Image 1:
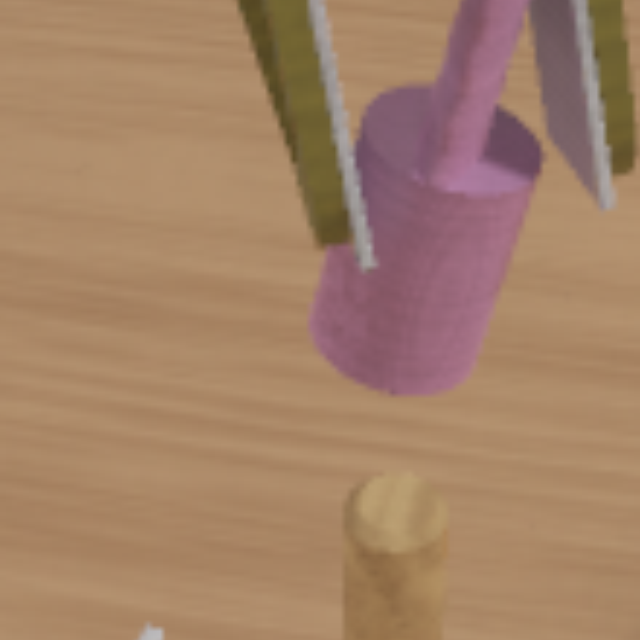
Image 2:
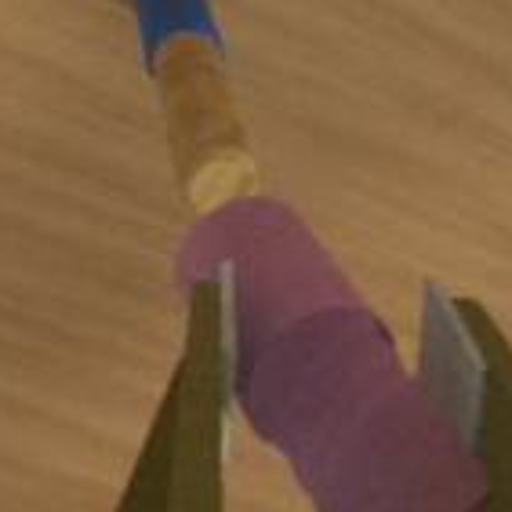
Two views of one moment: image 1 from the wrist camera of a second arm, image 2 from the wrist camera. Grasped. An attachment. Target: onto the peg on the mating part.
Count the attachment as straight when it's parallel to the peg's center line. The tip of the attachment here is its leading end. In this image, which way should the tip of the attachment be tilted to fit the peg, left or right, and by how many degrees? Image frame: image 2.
Right, 11 degrees
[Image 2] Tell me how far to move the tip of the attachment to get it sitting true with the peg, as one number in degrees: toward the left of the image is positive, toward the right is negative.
-11°
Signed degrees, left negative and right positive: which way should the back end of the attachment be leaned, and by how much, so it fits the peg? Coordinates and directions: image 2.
-11°
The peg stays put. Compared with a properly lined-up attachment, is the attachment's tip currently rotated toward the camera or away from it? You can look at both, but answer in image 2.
The tip is rotated 4° toward the camera.
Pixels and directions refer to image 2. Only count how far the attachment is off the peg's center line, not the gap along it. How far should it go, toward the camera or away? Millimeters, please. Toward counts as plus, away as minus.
-1.8 mm
